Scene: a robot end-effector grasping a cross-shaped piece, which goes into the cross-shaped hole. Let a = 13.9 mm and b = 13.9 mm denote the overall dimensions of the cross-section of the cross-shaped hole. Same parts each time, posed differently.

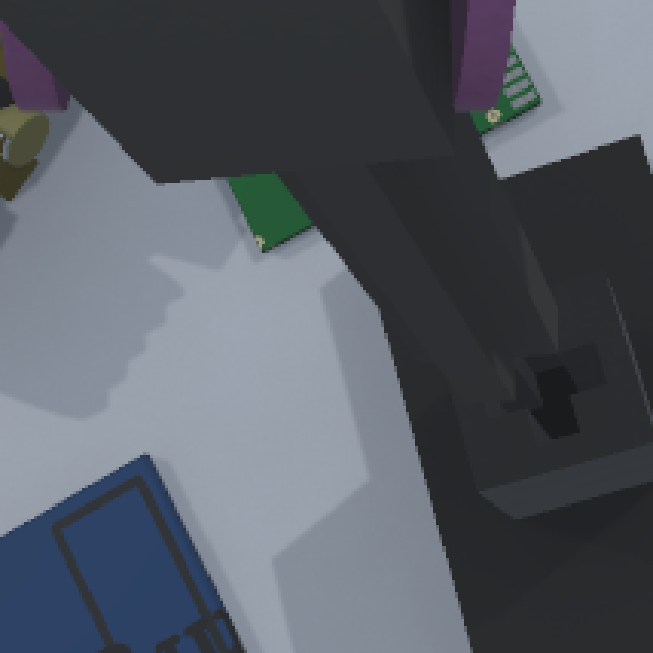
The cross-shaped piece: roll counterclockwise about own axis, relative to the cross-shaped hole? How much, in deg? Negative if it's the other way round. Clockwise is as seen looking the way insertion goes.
-13.6
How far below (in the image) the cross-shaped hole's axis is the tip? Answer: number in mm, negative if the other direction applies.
0.4
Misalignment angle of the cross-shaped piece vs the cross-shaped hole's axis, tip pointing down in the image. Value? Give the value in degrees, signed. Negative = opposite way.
5.5
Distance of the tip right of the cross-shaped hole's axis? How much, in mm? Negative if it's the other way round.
-1.9
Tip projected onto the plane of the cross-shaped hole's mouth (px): (524, 384)

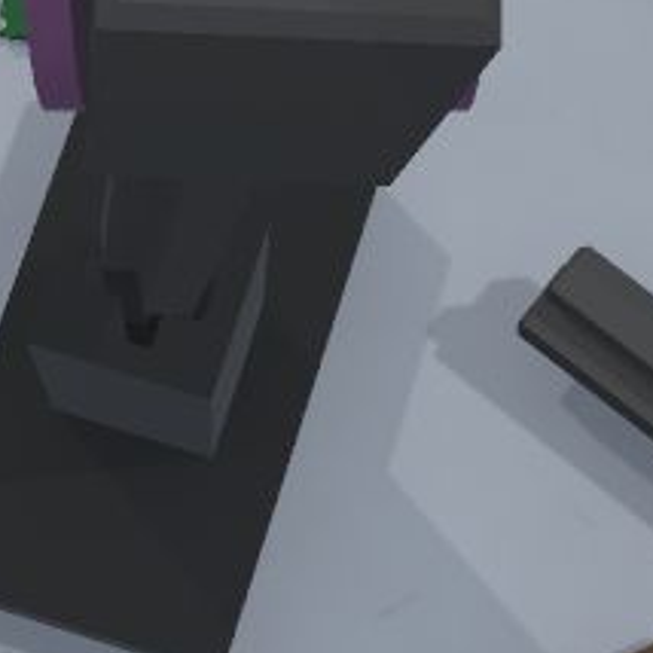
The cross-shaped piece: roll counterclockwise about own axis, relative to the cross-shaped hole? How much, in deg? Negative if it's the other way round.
17.6
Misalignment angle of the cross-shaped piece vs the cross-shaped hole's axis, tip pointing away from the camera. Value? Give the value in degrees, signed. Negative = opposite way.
6.7
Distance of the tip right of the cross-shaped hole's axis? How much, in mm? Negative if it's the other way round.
2.4
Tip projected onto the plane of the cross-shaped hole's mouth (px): (171, 280)

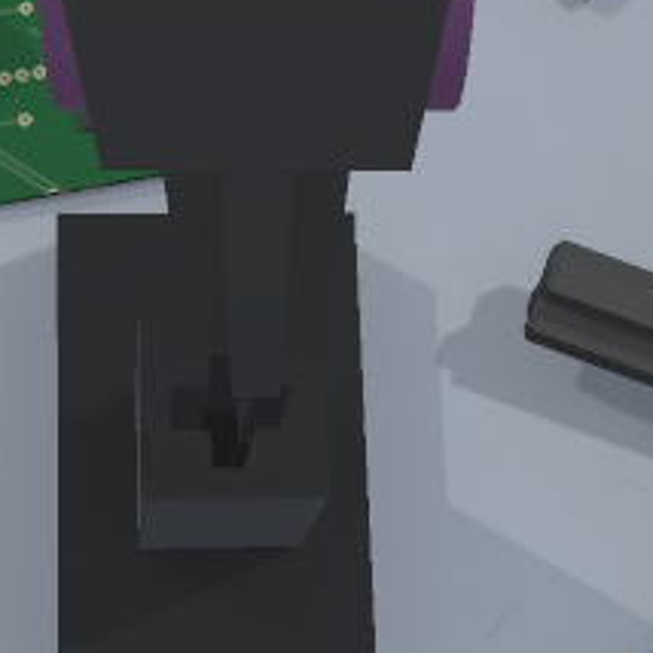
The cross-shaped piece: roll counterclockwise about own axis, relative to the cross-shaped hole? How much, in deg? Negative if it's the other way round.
-1.8
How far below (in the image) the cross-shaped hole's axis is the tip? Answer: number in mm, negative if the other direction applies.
-2.8
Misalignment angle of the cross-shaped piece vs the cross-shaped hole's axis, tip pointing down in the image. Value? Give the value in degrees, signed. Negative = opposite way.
-0.1
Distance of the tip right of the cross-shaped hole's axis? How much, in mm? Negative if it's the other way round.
1.1
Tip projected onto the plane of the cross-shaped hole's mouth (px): (243, 382)

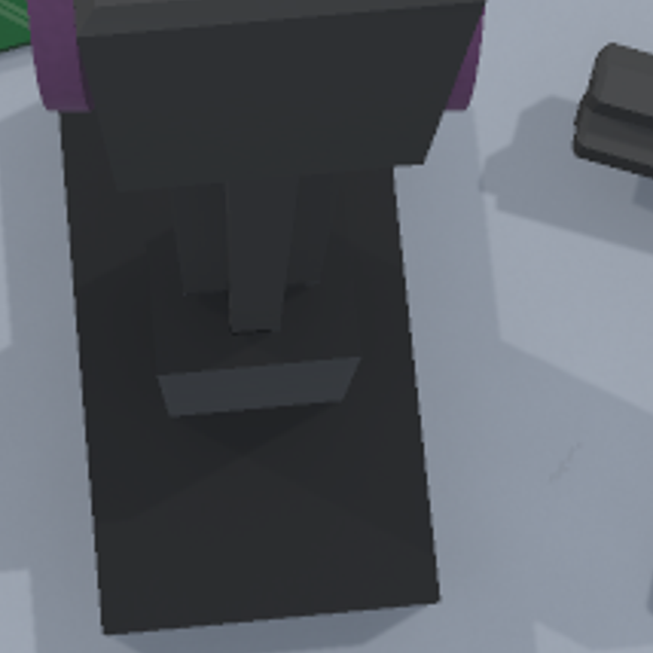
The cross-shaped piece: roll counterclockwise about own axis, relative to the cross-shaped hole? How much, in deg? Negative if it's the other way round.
0.0
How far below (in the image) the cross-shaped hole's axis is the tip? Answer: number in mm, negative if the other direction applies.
0.0
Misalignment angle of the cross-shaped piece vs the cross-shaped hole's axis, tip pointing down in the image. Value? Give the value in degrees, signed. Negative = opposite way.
0.2
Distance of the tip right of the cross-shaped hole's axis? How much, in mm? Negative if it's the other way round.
0.0
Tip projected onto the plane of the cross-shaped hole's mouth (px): (249, 266)
